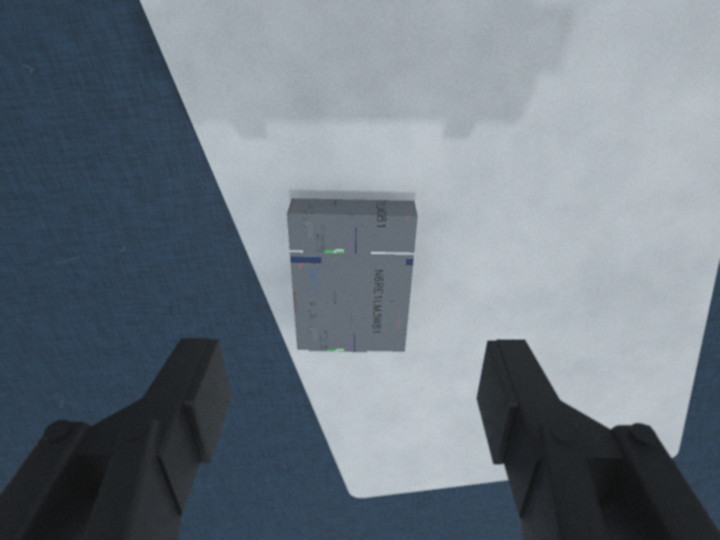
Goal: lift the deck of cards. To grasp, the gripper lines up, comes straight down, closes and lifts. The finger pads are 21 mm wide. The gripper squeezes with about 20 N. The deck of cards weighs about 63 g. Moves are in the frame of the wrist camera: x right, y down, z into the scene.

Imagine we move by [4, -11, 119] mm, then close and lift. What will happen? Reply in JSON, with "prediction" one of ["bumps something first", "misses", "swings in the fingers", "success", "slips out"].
{"prediction": "bumps something first"}
